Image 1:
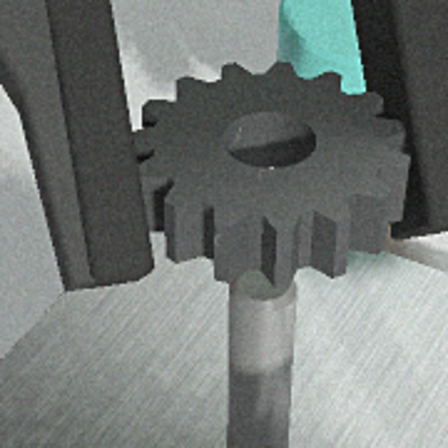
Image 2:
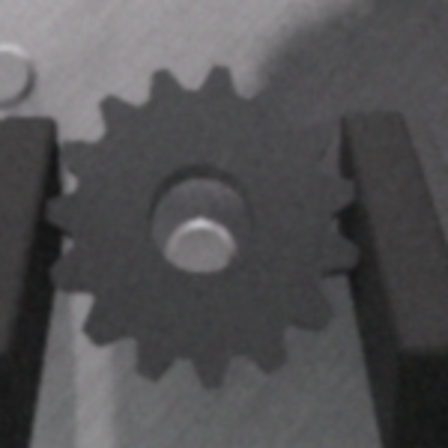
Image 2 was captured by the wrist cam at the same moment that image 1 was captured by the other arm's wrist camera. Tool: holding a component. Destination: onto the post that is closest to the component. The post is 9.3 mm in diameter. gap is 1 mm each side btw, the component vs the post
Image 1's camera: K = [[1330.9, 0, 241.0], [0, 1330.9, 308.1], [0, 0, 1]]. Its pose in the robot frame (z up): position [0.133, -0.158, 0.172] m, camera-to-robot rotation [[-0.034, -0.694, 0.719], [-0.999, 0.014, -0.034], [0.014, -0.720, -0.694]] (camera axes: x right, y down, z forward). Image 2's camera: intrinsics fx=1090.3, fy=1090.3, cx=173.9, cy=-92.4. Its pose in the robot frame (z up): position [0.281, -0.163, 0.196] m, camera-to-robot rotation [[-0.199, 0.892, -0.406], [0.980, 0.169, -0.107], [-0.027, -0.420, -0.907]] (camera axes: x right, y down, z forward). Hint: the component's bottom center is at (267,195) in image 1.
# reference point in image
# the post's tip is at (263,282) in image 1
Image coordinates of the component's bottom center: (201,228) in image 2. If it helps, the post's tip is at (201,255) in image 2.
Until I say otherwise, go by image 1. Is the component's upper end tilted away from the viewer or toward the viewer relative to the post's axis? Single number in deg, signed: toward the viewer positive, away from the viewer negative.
-0.2
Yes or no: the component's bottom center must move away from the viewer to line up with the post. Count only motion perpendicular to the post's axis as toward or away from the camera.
Yes
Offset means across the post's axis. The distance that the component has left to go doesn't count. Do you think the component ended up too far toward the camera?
Yes
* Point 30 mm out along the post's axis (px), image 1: (269,96)
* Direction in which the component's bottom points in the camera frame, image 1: [-0.02, 0.72, 0.69]
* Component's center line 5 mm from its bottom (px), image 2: (201,221)
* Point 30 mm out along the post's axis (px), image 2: (199,217)
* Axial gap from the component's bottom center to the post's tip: 15.8 mm
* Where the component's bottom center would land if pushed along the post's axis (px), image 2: (202,247)
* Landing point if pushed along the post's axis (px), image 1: (264,287)
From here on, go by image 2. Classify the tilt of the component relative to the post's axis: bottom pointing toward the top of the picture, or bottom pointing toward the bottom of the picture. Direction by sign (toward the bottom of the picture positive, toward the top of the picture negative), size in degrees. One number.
-0.1
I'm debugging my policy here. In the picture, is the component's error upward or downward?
Upward
